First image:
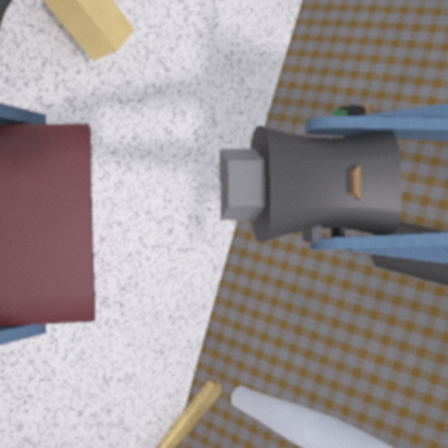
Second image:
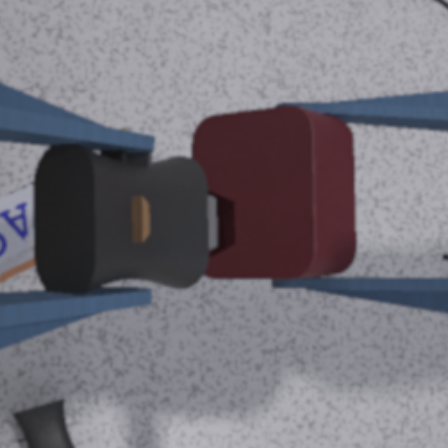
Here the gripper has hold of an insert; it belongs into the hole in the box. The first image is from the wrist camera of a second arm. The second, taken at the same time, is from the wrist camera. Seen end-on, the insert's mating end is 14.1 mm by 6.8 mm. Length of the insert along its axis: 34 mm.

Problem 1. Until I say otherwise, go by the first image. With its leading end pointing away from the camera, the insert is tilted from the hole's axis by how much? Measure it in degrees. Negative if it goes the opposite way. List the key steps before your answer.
Leading end at (224, 184)
30 mm back along its center line: (366, 182)
If it were straight, that would be at (366, 182)
The difference has a component of 0.0 px away from the camera
At about 2.16 px/mm, that's 0.0 / 2.16 = 0.0 mm
Its back end leans asin(0.0 / 30) = 0° that way
Answer: 0

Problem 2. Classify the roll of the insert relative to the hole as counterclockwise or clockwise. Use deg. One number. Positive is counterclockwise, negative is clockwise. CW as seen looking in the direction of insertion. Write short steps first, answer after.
Across its leading end, its midline runs from (223, 150) to (224, 218)
Matched to the hole, that would run from (223, 150) to (224, 218)
So it's rolled about 0°
Answer: 0

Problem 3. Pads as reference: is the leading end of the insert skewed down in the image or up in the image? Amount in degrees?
0°

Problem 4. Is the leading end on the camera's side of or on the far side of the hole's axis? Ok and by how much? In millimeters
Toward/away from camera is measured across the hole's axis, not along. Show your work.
The first image: leading end at (224, 184), hole at (86, 191)
The second image: leading end at (201, 223), hole at (220, 223)
Let g be the gap along the axis, d the offset away from the first image's camera, and s the offset downward in the first image
s ≈ -1.0 mm
In the first image it looks 26.0 mm out along the axis: 1.0 g - 0.05 d = 26.0
In the second image it looks 3.4 mm out along the axis: 0.57 g + 0.82 d + 0.06 s = 3.4
Solving: g = 25.3 mm, d = -13.4 mm
Answer: camera's side, 13.4 mm
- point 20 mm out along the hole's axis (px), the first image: (182, 189)
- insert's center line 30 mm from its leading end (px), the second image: (83, 220)
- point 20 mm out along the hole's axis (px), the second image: (161, 222)
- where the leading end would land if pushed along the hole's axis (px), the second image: (275, 224)
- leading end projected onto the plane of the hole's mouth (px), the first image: (89, 186)

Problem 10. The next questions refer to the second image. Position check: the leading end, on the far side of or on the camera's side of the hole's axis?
camera's side

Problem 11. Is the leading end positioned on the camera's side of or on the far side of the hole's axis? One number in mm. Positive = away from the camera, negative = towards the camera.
-13.7
